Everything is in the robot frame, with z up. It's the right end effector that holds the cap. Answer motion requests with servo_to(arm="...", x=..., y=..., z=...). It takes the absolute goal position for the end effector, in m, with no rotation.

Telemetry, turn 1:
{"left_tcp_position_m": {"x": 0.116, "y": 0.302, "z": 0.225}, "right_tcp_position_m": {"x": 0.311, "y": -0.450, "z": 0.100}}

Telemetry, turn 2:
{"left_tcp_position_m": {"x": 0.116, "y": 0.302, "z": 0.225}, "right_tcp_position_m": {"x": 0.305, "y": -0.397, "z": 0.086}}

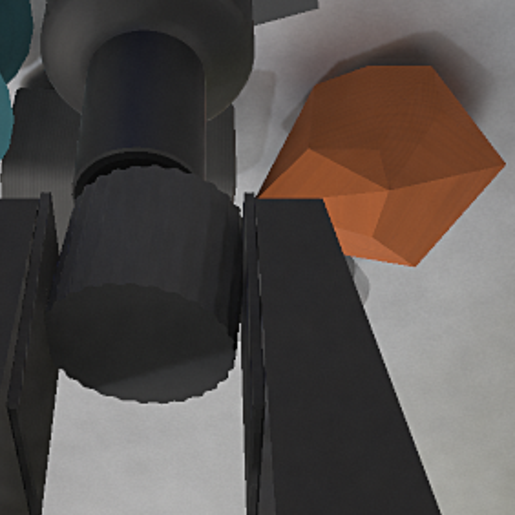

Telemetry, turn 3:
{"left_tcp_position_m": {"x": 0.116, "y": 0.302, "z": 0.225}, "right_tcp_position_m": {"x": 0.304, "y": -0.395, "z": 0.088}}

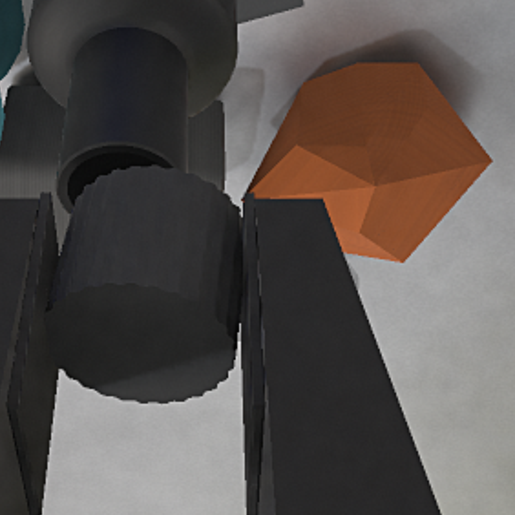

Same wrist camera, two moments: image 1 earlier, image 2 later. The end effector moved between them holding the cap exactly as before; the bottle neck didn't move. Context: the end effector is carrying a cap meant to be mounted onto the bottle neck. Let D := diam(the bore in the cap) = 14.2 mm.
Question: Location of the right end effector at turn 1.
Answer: {"x": 0.311, "y": -0.450, "z": 0.100}
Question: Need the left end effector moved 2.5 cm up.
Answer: servo_to(arm="left", x=0.116, y=0.302, z=0.250)
